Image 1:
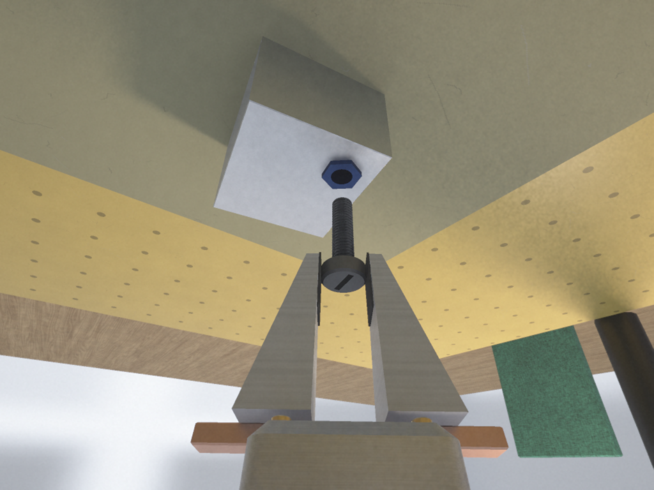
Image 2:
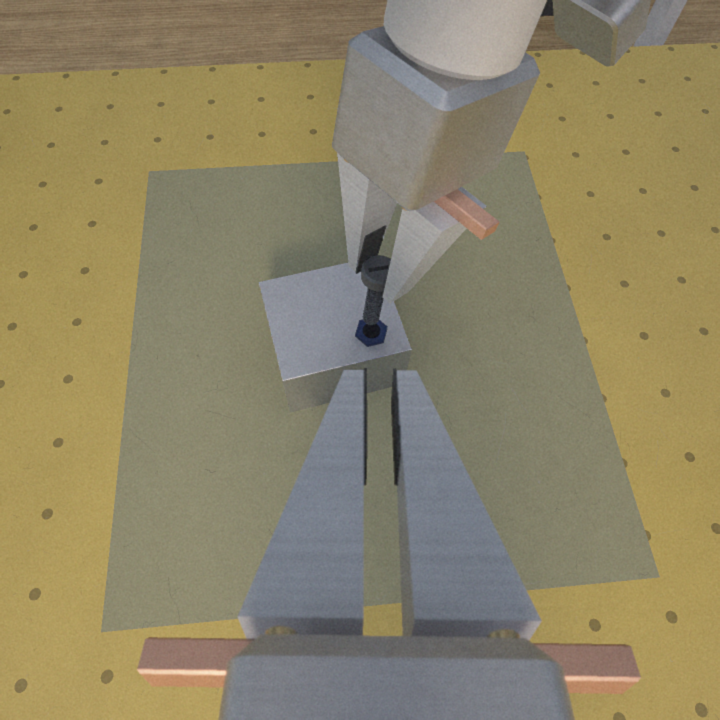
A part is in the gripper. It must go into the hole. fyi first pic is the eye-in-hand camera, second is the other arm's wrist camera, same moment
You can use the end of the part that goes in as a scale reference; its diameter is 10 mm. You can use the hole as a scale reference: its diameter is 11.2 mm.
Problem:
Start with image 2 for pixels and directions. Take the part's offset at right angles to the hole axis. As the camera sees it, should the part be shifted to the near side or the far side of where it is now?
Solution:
the far side
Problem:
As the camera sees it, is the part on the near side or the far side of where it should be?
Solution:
the near side
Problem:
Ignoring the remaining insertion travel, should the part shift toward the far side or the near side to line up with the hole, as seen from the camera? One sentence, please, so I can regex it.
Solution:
It should shift toward the far side.
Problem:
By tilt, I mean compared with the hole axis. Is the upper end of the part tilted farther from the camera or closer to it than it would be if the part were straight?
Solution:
farther
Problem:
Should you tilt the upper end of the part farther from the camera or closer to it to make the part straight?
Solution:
closer
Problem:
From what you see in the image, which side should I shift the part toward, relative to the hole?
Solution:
The right
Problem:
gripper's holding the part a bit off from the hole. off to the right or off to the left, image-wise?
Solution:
to the left
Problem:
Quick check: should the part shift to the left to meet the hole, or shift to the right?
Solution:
It should shift to the right.
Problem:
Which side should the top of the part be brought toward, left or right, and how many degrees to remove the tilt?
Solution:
Left, 3°
